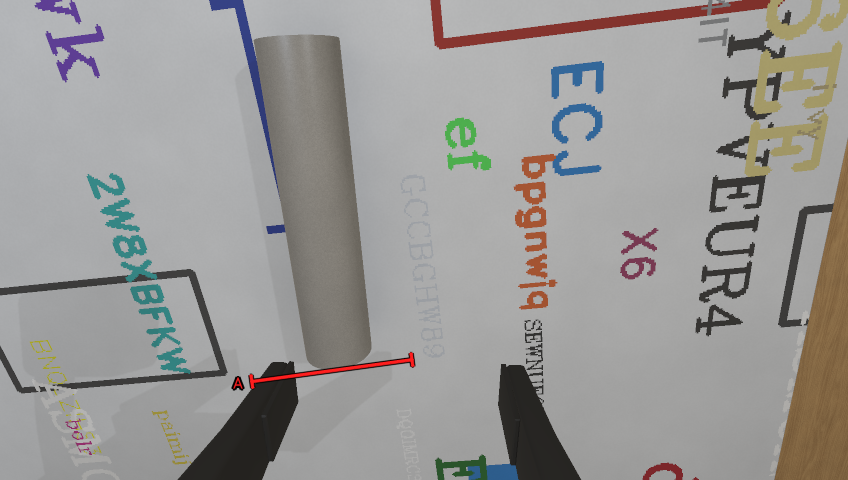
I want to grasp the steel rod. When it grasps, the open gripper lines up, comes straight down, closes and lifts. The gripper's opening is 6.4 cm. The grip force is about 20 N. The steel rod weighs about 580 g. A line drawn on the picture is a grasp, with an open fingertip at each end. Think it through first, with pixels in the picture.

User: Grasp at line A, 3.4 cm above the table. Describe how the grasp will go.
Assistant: Open fingertips: [251, 381] and [411, 359]
Way in: clear.
Between the pads: nothing. They close 0.6 cm short of it.
Answer: The fingers miss it, and close on air.
